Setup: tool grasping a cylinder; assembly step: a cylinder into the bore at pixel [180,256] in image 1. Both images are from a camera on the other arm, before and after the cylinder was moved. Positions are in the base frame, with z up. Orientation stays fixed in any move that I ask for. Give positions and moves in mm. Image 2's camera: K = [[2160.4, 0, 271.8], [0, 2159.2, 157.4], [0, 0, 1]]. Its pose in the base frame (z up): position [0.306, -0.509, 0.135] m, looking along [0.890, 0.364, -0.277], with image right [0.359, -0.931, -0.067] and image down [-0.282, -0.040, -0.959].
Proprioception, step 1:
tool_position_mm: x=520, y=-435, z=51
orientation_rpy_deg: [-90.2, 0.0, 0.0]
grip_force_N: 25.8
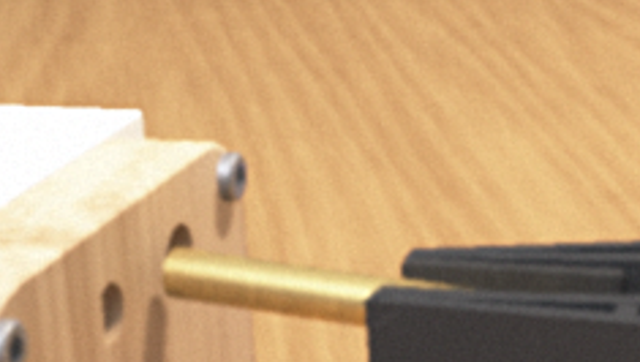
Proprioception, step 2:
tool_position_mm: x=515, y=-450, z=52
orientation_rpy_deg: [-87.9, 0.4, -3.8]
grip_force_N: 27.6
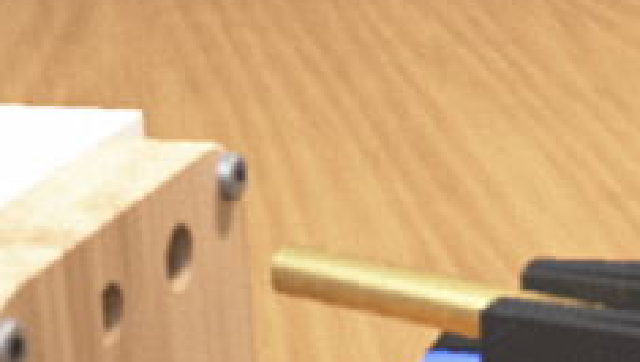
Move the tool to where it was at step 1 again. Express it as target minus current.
x=5, y=15, z=-1
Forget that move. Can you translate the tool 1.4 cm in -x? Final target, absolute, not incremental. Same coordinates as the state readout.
x=501, y=-450, z=52
